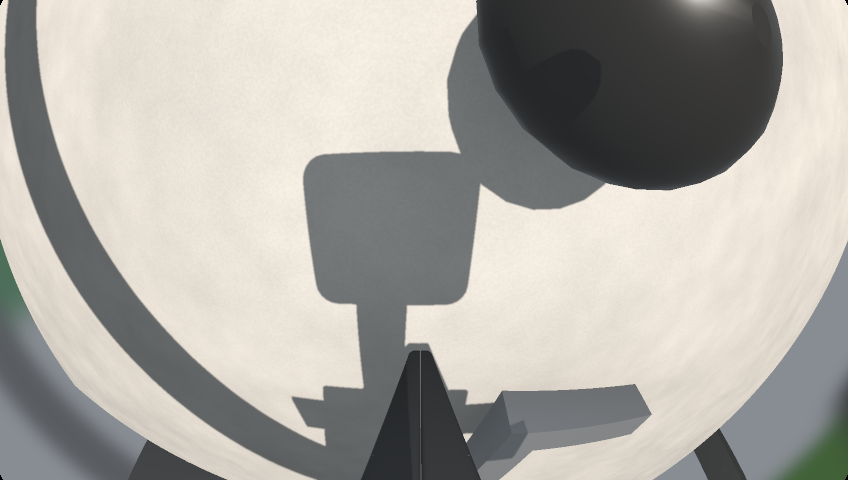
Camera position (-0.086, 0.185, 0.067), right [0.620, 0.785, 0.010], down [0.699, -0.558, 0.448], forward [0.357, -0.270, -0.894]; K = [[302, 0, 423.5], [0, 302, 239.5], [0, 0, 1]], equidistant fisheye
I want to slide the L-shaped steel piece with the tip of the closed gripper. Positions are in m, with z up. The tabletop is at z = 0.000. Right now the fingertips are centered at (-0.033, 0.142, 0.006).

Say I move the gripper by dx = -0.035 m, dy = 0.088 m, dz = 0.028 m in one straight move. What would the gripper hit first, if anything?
The ball

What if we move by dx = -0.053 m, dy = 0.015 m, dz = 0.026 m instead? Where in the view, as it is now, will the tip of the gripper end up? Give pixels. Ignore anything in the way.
(267, 243)

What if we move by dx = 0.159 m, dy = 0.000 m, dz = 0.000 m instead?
(573, 462)
